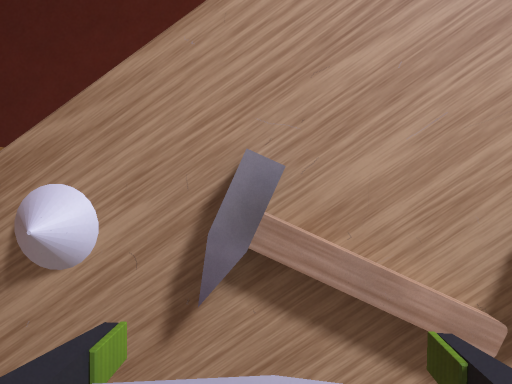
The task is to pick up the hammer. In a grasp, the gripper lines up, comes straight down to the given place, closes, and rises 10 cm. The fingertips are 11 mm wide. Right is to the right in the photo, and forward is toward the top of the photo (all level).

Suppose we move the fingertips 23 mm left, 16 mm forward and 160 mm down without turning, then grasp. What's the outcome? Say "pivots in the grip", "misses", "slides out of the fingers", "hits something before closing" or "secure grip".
hits something before closing

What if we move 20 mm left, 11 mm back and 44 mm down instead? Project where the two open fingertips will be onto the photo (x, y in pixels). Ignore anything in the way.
(120, 324) and (335, 331)
